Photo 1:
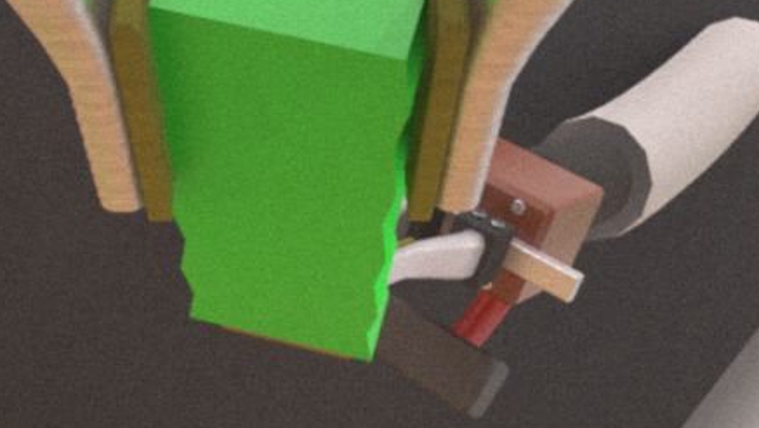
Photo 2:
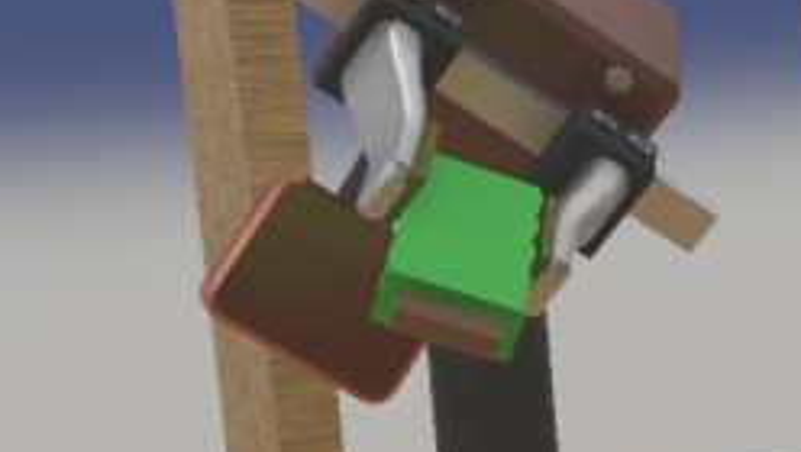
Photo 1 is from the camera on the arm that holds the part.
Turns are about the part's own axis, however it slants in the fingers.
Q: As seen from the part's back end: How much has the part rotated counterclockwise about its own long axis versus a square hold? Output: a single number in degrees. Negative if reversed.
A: -15.5
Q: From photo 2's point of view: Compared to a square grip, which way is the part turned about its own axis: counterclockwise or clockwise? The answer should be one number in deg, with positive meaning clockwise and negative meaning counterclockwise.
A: -15.5
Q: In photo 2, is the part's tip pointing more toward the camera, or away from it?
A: toward
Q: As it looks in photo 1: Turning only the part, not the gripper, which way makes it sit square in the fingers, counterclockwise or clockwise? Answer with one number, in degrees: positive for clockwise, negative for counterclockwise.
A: -15.5
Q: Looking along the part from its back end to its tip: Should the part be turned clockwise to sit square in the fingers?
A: no
